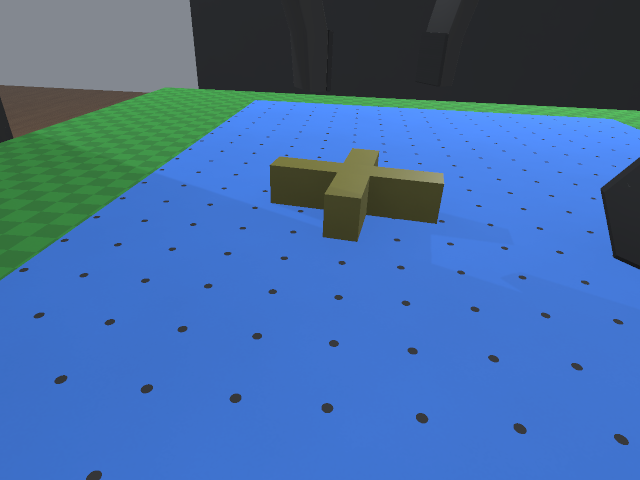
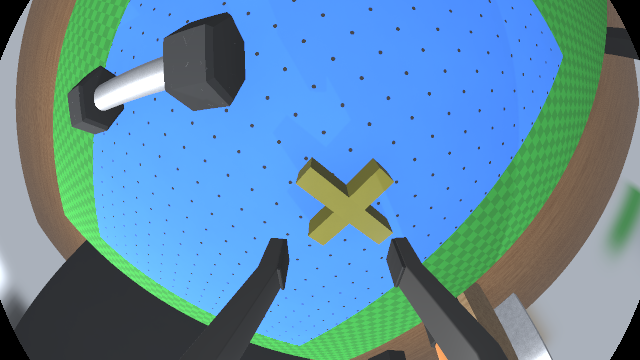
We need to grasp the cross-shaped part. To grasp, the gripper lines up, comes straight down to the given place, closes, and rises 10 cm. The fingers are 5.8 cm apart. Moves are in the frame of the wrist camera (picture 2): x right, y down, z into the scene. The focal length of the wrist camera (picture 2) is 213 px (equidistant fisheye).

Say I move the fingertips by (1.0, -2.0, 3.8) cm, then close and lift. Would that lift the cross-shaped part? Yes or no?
Yes

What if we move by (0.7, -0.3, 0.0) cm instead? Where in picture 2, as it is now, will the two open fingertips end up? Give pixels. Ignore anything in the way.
(300, 245) and (399, 243)

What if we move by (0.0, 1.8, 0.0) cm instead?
(289, 277) and (386, 276)
